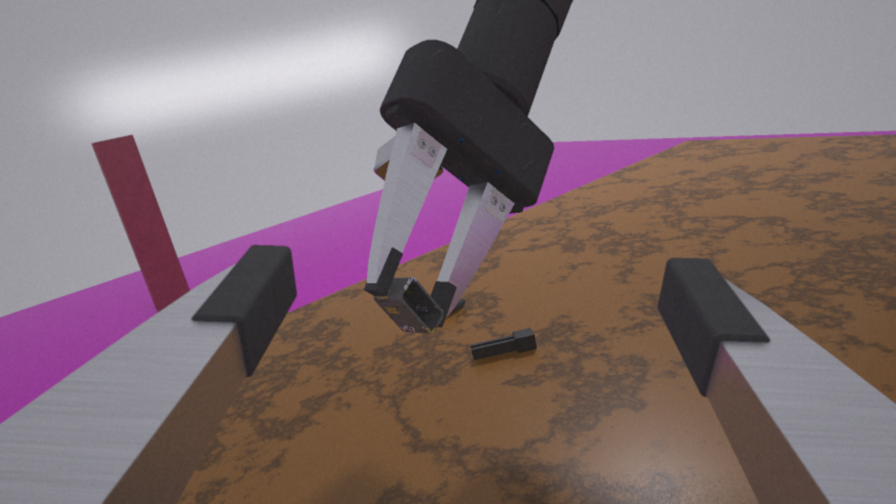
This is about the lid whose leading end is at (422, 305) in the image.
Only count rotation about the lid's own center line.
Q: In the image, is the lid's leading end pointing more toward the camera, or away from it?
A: Toward
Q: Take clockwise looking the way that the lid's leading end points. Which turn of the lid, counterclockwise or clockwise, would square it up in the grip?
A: Clockwise
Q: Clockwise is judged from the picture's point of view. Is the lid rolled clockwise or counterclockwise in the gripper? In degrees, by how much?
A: Clockwise, 16°
